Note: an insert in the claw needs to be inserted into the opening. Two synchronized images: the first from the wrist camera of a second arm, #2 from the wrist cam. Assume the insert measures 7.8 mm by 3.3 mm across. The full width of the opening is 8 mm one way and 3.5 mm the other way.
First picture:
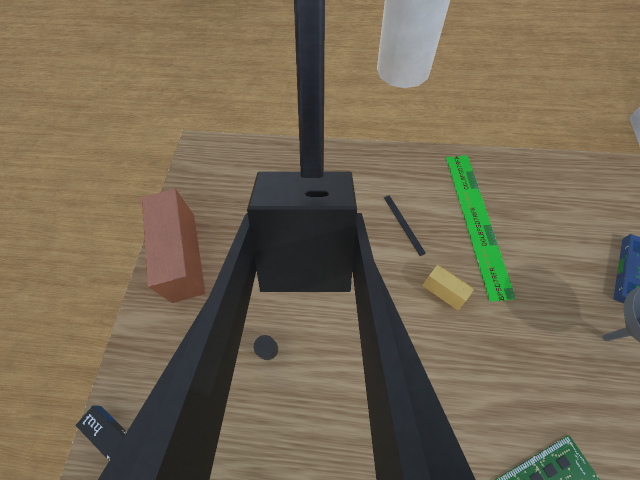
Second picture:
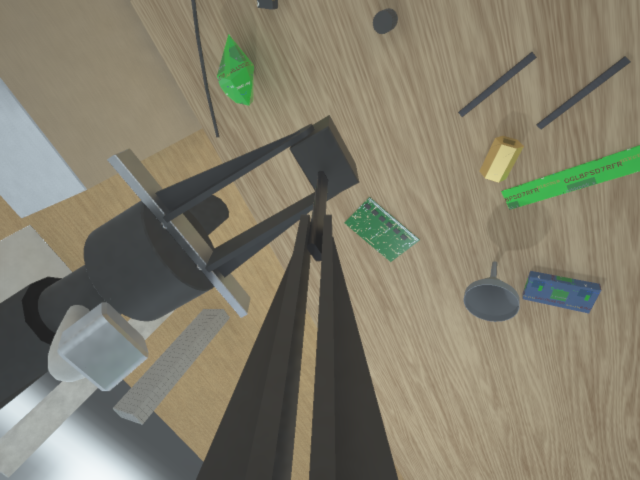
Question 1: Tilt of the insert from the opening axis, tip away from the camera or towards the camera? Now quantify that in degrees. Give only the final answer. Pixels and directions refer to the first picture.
0°
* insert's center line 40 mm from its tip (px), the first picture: x=310, y=41
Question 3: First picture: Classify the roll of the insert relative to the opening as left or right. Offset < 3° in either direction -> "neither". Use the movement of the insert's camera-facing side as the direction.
neither
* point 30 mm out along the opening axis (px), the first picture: x=316, y=105
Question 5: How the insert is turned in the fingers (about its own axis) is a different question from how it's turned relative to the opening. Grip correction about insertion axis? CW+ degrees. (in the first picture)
+30°
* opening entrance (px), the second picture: x=323, y=177
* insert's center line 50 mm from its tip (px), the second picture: x=319, y=213
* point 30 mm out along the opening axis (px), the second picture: x=321, y=195
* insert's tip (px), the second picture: x=323, y=177
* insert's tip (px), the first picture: x=312, y=175
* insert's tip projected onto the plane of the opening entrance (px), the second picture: x=323, y=173
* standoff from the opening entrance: 6.4 mm
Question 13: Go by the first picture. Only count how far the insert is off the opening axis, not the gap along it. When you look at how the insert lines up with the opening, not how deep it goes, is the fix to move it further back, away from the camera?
No
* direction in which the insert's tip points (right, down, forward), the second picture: [0.04, -0.47, 0.88]
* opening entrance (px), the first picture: x=316, y=193
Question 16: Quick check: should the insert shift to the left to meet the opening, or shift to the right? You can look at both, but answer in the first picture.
It should shift to the right.
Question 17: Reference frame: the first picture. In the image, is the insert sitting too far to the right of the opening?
No
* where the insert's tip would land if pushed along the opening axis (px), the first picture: x=312, y=191
